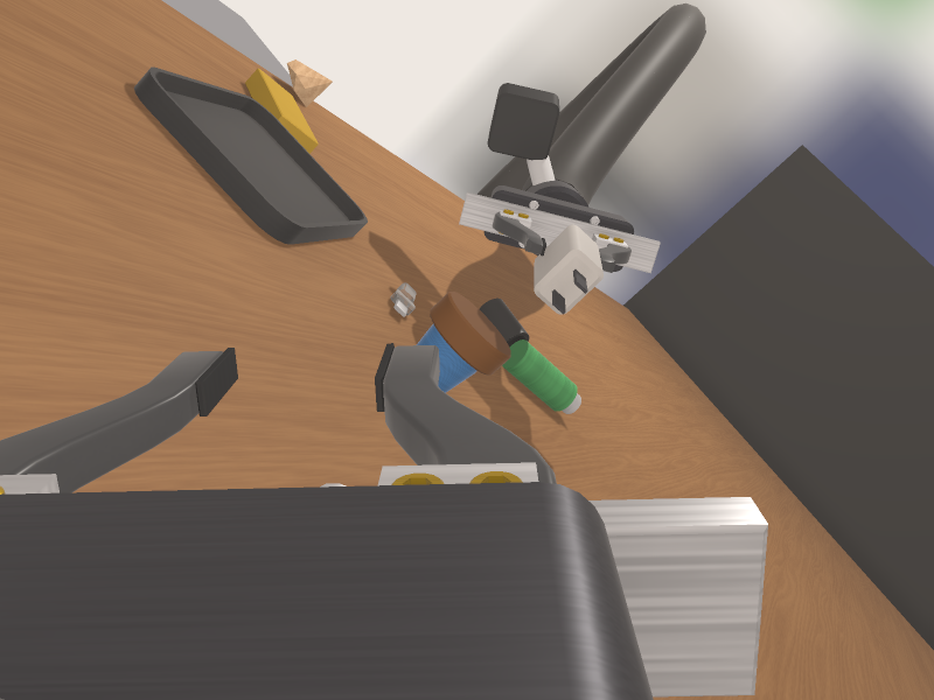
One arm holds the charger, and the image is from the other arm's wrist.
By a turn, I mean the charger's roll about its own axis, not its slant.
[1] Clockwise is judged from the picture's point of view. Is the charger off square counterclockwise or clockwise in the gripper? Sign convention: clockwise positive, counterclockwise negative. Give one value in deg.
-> 28
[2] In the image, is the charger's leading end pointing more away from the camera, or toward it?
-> Toward
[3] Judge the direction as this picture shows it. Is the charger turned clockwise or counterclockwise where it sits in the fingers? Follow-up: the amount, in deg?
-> Clockwise, 28°
